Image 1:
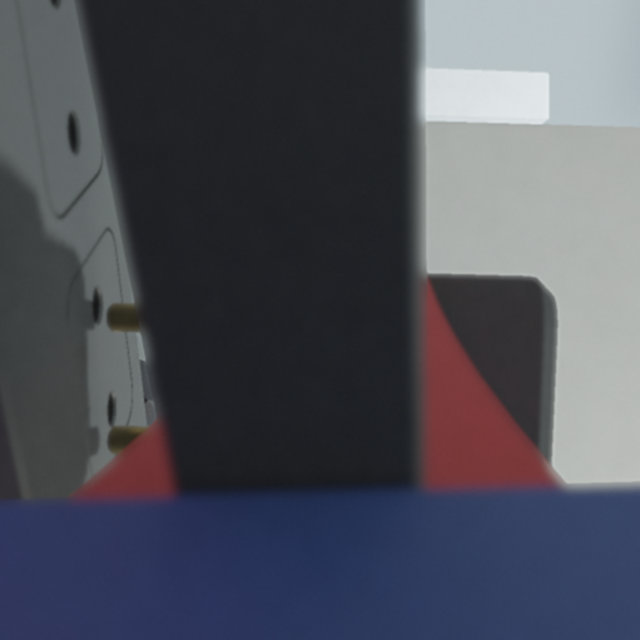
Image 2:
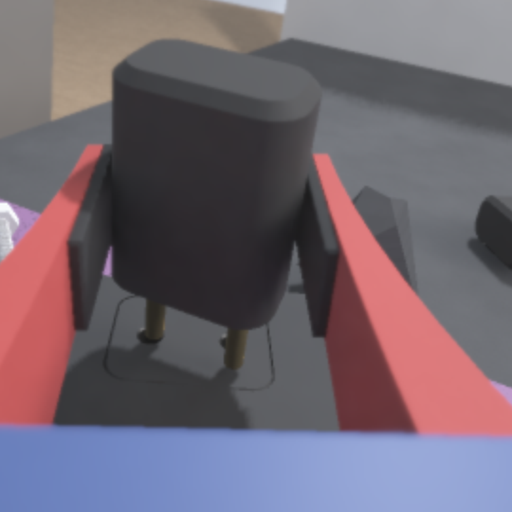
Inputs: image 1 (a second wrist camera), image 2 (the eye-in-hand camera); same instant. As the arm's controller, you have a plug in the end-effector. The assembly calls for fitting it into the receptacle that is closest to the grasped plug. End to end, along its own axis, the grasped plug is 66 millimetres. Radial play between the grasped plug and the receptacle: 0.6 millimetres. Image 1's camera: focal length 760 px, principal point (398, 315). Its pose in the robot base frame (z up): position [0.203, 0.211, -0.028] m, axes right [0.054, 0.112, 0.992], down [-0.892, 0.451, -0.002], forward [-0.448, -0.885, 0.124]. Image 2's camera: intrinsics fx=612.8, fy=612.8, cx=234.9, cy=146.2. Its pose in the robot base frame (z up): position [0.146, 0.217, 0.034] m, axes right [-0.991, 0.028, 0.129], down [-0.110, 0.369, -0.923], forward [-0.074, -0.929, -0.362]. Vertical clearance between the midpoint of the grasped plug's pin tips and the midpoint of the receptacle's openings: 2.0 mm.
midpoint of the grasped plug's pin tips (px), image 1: (110, 378)
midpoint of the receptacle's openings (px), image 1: (105, 358)
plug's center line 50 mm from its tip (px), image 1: (437, 387)
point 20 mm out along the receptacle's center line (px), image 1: (233, 357)
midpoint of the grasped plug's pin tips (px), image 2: (193, 348)
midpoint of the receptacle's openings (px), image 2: (191, 338)
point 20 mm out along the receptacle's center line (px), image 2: (201, 264)
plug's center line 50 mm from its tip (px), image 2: (211, 150)
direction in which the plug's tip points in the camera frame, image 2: [-0.10, 0.87, 0.48]
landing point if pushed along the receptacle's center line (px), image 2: (192, 355)
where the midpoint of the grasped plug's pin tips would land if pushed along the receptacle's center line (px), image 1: (97, 379)

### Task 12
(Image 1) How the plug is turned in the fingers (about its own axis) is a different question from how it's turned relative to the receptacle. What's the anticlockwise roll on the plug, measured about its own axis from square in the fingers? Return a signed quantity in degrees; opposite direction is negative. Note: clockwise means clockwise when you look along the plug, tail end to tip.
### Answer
-22

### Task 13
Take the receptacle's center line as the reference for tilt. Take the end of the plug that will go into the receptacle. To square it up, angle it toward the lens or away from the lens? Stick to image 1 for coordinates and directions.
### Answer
Toward the lens

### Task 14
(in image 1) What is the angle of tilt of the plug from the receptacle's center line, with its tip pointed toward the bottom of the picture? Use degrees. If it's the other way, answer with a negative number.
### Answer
-2

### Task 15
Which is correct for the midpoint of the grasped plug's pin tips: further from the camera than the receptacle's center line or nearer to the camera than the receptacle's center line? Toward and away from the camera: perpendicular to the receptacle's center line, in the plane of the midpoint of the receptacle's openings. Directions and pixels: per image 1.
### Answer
nearer

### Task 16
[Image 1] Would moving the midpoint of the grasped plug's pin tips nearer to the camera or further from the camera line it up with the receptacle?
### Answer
further

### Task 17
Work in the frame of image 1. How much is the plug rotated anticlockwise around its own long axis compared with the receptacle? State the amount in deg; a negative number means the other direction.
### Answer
-22

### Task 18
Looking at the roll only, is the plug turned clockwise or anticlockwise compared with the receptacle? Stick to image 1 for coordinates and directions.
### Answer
clockwise

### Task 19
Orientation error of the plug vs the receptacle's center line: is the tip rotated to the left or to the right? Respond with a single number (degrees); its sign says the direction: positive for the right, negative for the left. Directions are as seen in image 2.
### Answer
1

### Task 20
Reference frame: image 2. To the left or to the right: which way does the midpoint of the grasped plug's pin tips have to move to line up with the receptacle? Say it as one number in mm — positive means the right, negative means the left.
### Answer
-0.6

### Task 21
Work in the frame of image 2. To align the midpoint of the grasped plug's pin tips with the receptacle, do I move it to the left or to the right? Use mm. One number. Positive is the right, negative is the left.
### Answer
-0.6
